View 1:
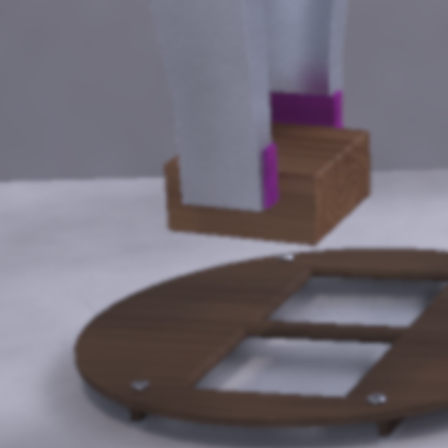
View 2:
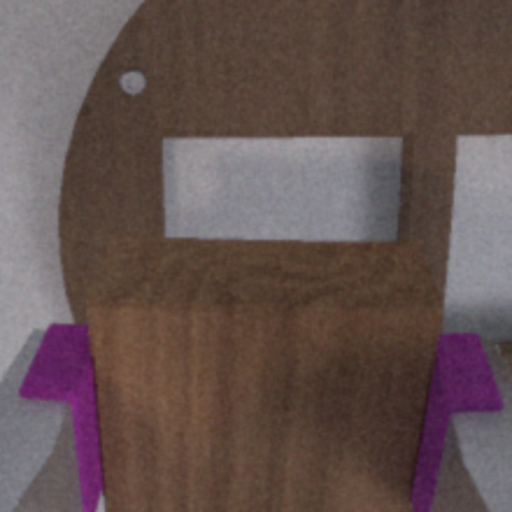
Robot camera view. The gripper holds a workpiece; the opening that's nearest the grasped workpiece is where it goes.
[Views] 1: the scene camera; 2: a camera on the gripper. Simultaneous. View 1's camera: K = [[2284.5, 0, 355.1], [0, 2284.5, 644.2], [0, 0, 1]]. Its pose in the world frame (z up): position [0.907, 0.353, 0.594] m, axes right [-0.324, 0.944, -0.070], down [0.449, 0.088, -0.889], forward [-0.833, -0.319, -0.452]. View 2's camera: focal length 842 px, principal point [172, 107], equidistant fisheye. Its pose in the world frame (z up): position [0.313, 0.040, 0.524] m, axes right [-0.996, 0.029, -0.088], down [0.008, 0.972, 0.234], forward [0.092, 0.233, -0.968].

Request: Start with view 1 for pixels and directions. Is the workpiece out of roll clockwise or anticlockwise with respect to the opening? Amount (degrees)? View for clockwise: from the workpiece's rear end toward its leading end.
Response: 1° clockwise

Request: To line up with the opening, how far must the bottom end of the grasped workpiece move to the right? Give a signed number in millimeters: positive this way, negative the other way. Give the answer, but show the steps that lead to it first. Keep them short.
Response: Leading end at [271, 214], opening at [292, 360]
Gap along the axis ≈ 46.1 mm
Pushed straight in, it lands at [284, 365]
Its miss has a component of 7.9 px to the left
Scale that way ≈ 3.36 px/mm
Offset = 7.9 / 3.36 = 2.4 mm
Answer: 2.4

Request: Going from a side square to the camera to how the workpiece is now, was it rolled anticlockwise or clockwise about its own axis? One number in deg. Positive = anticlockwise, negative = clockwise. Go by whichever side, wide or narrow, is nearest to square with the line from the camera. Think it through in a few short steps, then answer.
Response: Across its leading end, its midline runs from [201, 207] to [342, 221]
Square to the camera, that would run from [195, 216] to [346, 211]
So it's rolled about 22° clockwise
Answer: -22

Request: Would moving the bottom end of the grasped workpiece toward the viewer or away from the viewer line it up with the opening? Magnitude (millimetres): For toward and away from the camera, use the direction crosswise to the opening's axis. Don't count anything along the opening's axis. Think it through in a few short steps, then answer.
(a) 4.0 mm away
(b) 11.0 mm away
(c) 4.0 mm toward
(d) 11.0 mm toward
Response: View 1: leading end at [271, 214], opening at [292, 360]
View 2: leading end at [262, 365], opening at [282, 253]
Let g be the gap along the axis, d the offset away from view 1's camera, and s the offset to the right in view 1
s ≈ -2.4 mm
In view 1 it looks 42.1 mm out along the axis: 0.94 g + 0.34 d = 42.1
In view 2 it looks -4.5 mm across the axis (right is positive): 0.96 d + 0.29 s = -4.5
Solving: g = 46.2 mm, d = -4.0 mm
Answer: a

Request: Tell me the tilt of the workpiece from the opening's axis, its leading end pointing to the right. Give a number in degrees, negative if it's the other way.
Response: -3

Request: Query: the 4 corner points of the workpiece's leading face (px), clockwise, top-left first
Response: [171, 231], [230, 184], [367, 197], [315, 246]

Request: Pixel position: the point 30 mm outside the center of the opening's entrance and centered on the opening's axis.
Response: [283, 263]

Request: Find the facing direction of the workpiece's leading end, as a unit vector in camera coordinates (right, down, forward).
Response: [0.02, 0.87, 0.49]

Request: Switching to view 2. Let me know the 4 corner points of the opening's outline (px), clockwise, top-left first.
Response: [160, 140], [404, 138], [390, 352], [168, 353]

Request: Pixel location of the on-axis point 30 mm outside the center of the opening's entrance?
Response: [287, 321]

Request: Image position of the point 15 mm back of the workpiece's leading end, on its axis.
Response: [260, 424]

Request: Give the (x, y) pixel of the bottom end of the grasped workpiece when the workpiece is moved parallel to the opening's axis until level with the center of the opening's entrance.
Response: [260, 250]

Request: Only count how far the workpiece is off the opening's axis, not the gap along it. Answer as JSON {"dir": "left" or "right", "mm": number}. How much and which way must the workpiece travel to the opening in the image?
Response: {"dir": "right", "mm": 4.5}
